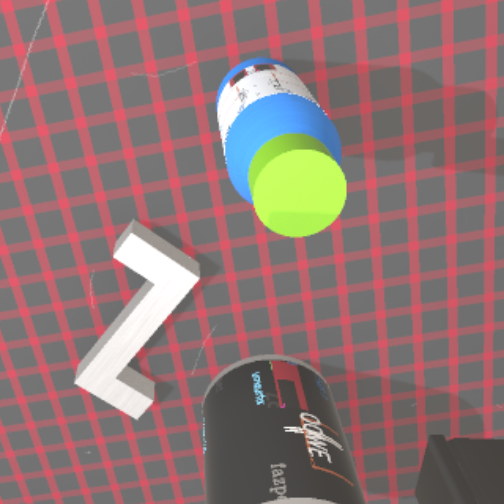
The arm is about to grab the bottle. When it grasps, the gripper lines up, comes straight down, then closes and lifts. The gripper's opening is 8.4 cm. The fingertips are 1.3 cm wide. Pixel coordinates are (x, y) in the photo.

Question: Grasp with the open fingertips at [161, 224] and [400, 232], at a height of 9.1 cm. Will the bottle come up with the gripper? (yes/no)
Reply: no
